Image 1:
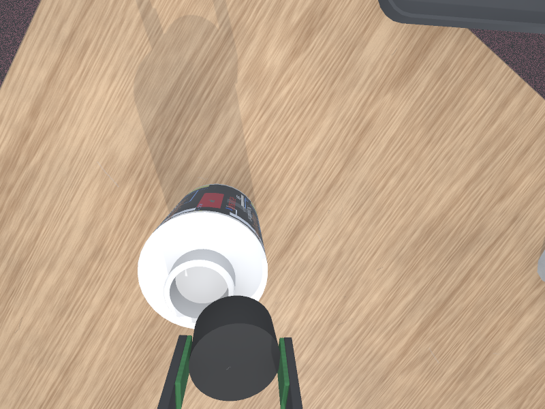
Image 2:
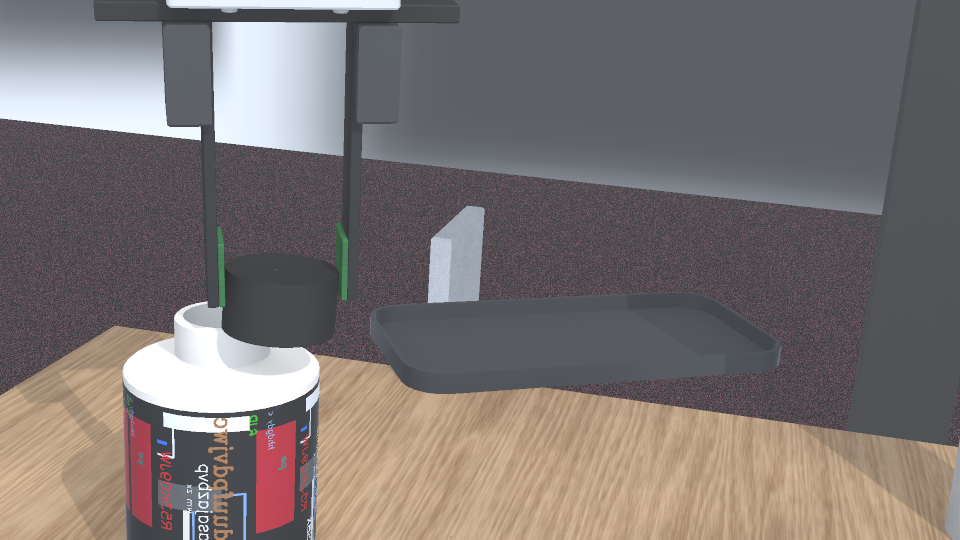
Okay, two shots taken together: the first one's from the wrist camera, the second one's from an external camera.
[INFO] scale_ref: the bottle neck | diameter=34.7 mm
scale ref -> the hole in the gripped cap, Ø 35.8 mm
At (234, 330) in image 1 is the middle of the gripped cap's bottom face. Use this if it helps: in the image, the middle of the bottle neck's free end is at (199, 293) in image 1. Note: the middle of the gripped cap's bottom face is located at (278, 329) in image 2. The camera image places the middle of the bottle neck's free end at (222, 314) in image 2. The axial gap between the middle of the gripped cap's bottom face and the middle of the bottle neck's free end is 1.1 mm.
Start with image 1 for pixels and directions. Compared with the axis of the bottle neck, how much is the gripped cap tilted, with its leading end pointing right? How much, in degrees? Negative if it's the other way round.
-3
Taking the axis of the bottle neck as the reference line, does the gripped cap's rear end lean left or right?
right
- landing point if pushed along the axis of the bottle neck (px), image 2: (278, 332)
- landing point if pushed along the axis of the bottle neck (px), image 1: (234, 328)
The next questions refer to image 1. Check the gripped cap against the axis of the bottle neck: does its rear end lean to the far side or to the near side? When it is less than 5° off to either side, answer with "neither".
neither
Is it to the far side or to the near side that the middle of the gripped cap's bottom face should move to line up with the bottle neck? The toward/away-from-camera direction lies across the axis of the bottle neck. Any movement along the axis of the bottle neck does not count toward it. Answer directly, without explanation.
near side
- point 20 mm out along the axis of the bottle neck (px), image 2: (222, 262)
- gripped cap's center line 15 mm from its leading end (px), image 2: (281, 288)
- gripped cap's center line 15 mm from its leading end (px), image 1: (235, 351)
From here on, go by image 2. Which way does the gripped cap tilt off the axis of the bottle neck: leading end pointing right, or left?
left
